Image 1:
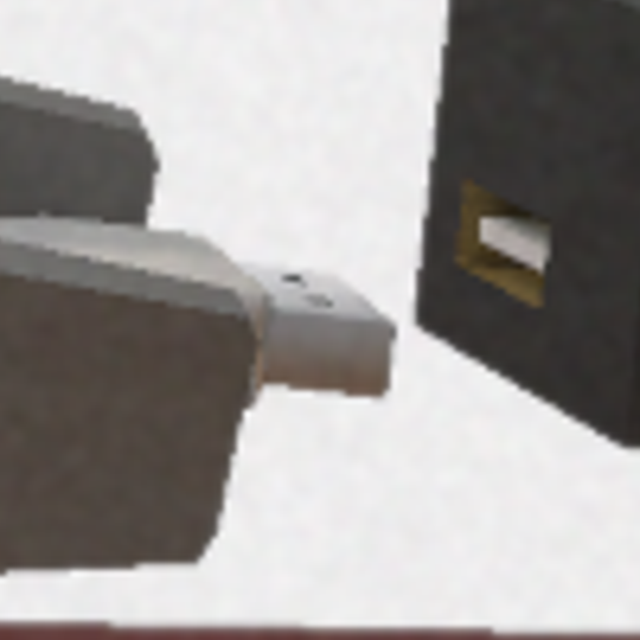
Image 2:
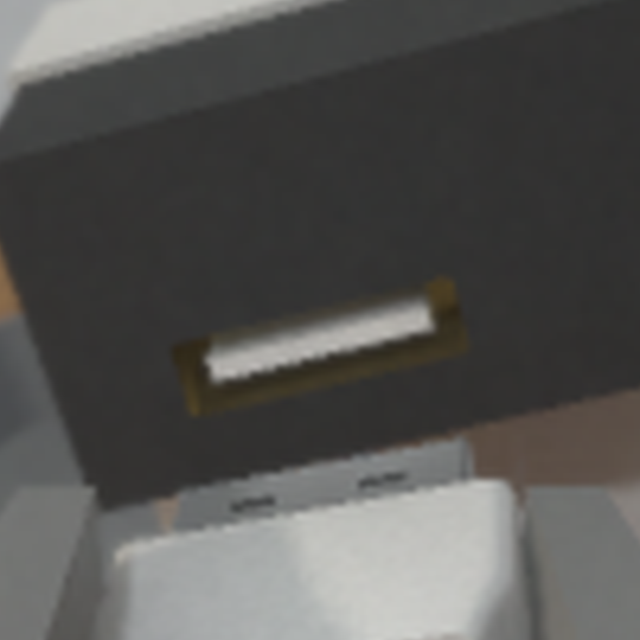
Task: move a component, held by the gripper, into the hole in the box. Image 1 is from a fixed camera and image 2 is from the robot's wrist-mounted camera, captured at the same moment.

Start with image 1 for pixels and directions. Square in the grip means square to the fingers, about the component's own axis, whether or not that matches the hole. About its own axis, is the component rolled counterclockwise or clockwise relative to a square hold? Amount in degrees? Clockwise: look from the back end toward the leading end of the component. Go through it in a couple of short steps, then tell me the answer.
Across its leading end, its midline runs from (357, 373) to (367, 297)
Square in the fingers, that would run from (355, 370) to (369, 299)
So it's rolled about 14° counterclockwise
=> counterclockwise, 14 degrees
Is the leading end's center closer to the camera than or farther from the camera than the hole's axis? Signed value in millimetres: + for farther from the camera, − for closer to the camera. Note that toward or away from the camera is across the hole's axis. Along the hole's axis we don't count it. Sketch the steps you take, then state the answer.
Image 1: leading end at (362, 335), hole at (501, 242)
Image 2: leading end at (331, 496), hole at (319, 349)
Let g be the gap along the axis, d the offset away from image 1's camera, and s the offset downward in image 1
s ≈ 7.5 mm
In image 1 it looks 9.5 mm out along the axis: 0.96 g + 0.29 d = 9.5
In image 2 it looks 1.6 mm across the axis (right is positive): -0.9 d + 0.44 s = 1.6
Solving: g = 9.3 mm, d = 1.9 mm
=> 1.9
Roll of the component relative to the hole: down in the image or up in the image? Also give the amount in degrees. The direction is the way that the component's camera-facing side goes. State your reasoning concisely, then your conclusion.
Across its leading end, its midline runs from (357, 373) to (367, 297)
Matched to the hole, that would run from (357, 373) to (367, 296)
So it's rolled about 2° down in the image
=> down, 2 degrees
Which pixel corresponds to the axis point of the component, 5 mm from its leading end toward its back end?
(295, 327)
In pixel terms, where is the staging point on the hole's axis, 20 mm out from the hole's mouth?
(236, 216)
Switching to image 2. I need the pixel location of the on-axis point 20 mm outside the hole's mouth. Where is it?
(311, 466)
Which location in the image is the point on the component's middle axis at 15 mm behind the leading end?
(314, 600)
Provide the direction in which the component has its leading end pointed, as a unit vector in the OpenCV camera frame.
[0.08, -0.49, 0.87]
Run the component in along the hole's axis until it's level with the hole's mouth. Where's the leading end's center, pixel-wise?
(333, 441)
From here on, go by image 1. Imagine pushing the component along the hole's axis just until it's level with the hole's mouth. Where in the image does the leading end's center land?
(486, 346)
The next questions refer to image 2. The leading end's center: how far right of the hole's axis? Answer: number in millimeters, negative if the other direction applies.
1.5
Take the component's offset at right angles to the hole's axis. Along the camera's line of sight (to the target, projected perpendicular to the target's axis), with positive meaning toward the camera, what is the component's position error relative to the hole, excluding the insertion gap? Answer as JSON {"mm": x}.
{"mm": -7.6}
